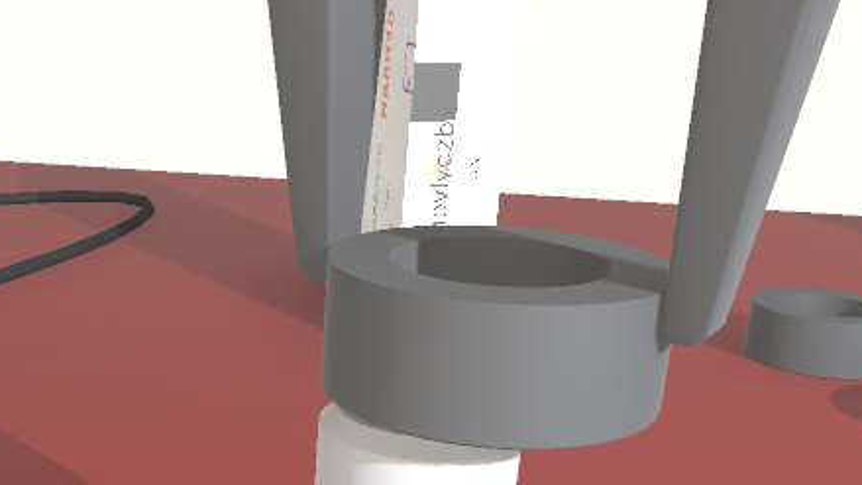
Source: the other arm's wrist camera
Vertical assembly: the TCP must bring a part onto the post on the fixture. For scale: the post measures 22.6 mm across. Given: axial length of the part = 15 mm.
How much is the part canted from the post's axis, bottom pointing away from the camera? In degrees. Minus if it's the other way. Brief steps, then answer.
If it were straight, the part would be seen about 71° from end-on
It's seen about 71° from end-on
Its rear end leans 71 - 71 = 0°
Final answer: 0
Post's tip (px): x=420, y=407
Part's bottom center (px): x=485, y=389
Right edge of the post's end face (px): x=506, y=414
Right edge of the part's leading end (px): x=658, y=404
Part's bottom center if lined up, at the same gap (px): x=422, y=386
